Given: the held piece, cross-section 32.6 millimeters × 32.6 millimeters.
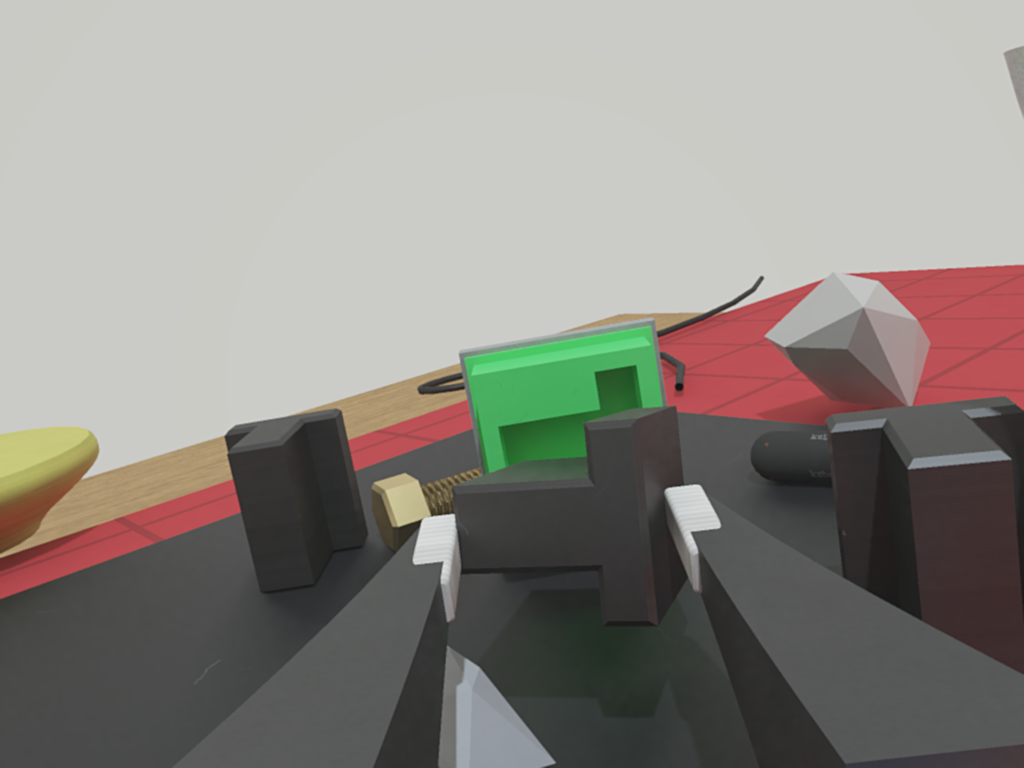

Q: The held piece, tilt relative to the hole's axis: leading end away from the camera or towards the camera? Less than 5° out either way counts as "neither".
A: away

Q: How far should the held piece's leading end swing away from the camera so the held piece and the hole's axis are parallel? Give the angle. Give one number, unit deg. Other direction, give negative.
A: -13.7
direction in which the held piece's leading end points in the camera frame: [0.32, -0.03, 0.95]
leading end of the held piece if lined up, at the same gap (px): (582, 481)

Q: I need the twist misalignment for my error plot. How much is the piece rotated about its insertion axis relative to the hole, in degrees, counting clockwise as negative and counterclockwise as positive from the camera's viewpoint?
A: -2.5°
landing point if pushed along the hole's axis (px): (595, 455)
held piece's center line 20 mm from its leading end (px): (579, 506)
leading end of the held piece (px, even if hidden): (604, 491)
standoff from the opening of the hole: 26 mm

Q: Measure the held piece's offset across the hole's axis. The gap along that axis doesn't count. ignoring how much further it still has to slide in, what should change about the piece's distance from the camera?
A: make it closer

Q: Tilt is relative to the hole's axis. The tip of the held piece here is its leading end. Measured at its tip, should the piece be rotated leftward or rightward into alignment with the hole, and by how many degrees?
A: Leftward, 15.3°

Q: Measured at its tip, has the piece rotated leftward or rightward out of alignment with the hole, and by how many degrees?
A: Rightward, 15.3°
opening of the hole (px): (575, 447)
